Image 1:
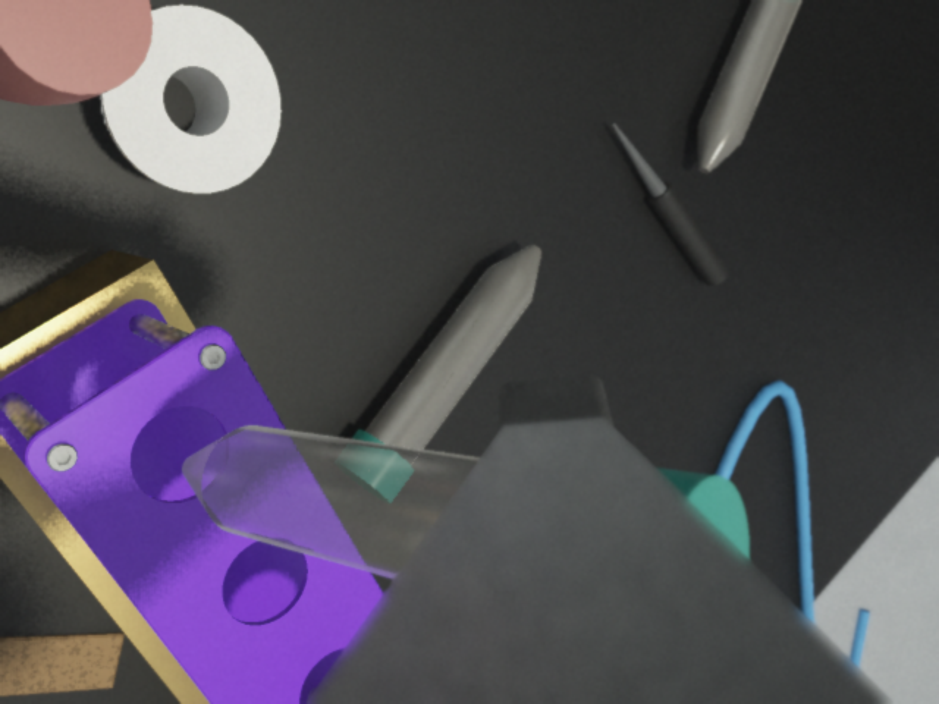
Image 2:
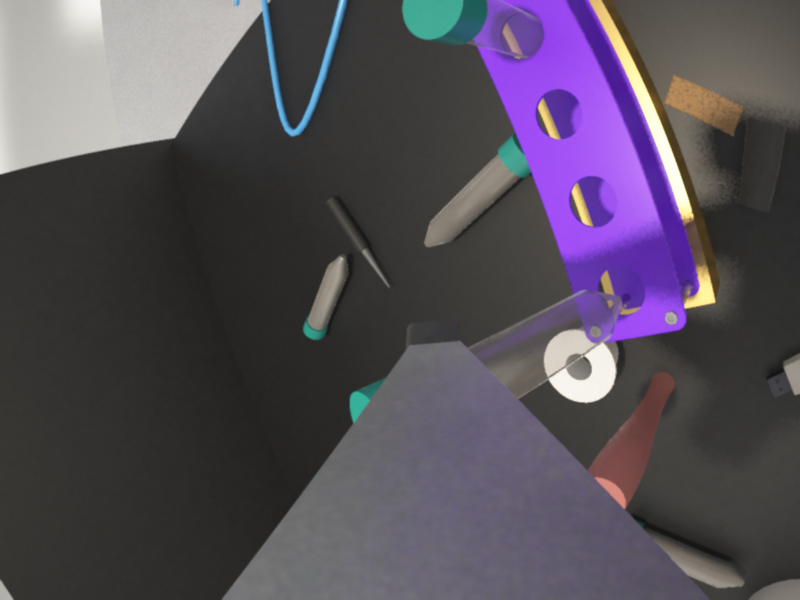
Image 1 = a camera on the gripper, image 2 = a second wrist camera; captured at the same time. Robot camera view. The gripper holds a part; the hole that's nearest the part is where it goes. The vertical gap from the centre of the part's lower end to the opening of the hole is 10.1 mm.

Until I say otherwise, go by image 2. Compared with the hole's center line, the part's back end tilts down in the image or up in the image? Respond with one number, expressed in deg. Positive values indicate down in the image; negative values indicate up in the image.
6

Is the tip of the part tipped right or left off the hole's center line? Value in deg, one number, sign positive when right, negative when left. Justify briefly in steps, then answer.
Tip at [616, 301]
50 mm back along its center line: [525, 355]
If it were straight, that would be at [562, 356]
The difference has a component of 39.4 px left
At about 3.39 px/mm, that's 39.4 / 3.39 = 11.6 mm
Its back end leans asin(11.6 / 50) = 13° that way, so its tip points right
=> 13

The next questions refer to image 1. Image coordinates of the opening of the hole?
[181, 454]

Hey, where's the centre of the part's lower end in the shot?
[193, 467]

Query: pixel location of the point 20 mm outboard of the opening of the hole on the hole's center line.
[220, 483]

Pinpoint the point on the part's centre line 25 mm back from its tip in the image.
[279, 486]

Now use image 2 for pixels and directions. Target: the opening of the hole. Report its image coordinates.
[621, 291]

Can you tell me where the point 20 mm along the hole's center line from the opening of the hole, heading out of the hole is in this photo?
[605, 307]

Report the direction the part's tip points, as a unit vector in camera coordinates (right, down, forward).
[0.83, -0.31, 0.46]

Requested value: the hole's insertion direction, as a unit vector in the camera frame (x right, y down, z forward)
[0.69, -0.30, 0.66]

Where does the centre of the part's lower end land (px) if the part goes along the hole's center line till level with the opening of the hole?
[624, 293]

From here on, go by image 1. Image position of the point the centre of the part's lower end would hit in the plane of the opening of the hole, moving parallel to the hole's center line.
[174, 453]

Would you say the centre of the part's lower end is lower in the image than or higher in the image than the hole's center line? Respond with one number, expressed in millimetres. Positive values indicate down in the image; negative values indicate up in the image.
-0.5
